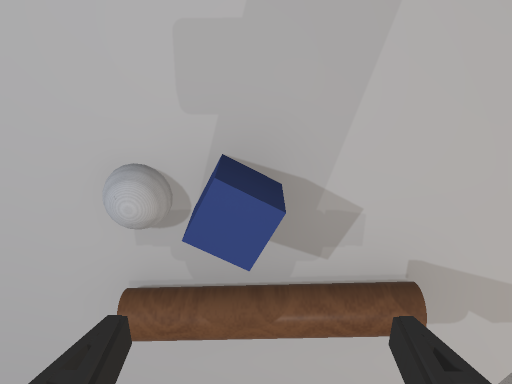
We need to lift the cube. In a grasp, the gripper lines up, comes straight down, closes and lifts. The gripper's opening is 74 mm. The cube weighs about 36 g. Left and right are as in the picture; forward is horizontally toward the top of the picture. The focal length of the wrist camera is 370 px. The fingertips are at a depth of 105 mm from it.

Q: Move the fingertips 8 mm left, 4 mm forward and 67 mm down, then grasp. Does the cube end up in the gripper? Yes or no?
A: Yes
